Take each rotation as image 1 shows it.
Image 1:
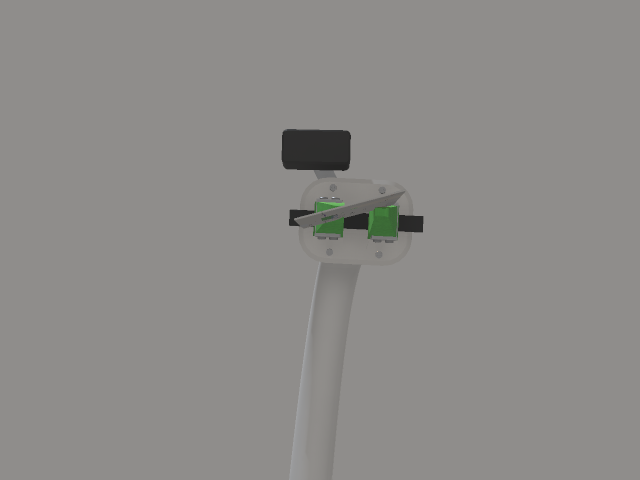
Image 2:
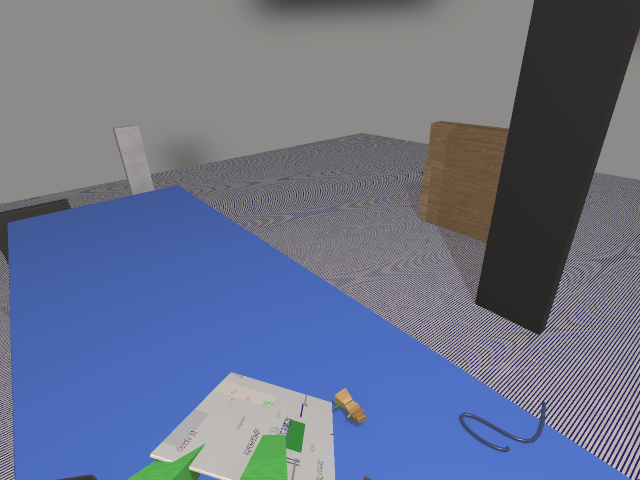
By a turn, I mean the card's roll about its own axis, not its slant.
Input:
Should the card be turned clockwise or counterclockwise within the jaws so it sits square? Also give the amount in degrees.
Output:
18° clockwise
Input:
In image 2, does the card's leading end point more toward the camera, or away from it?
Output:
Away
